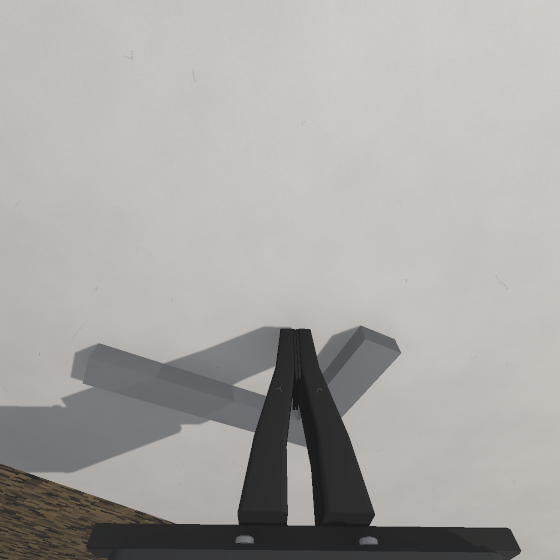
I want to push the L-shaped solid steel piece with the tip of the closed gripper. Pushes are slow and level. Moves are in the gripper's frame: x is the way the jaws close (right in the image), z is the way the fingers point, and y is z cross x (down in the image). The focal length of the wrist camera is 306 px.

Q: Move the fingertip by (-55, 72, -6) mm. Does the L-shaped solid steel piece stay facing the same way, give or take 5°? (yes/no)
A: no
